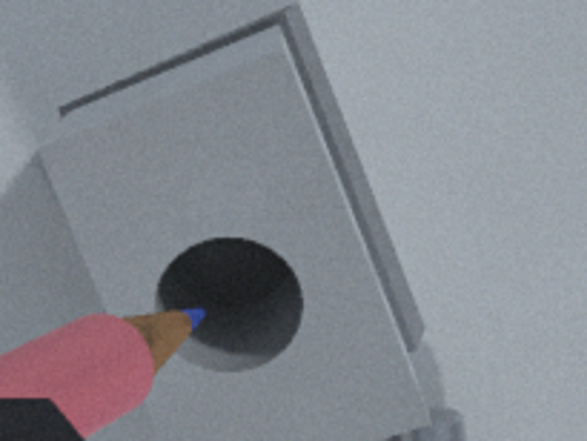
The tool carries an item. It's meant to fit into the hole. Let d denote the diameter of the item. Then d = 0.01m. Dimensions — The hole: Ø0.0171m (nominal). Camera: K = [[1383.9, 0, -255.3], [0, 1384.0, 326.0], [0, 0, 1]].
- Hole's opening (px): [227, 305]
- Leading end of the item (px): [200, 312]
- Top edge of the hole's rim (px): [234, 237]
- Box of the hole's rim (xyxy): [154, 237, 303, 372]
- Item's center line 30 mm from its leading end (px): [66, 384]
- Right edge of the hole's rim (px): [302, 312]
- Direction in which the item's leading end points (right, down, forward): [0.65, -0.23, 0.73]
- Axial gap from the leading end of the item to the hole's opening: 20.5 mm
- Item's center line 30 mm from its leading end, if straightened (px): [188, 405]
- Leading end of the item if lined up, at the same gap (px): [224, 356]
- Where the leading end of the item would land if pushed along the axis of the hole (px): [206, 266]
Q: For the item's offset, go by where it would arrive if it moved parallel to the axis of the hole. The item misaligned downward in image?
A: No
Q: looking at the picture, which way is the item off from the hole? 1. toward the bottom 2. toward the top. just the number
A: 2
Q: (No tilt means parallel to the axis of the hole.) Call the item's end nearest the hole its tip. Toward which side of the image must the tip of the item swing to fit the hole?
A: Left
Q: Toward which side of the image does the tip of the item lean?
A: Right
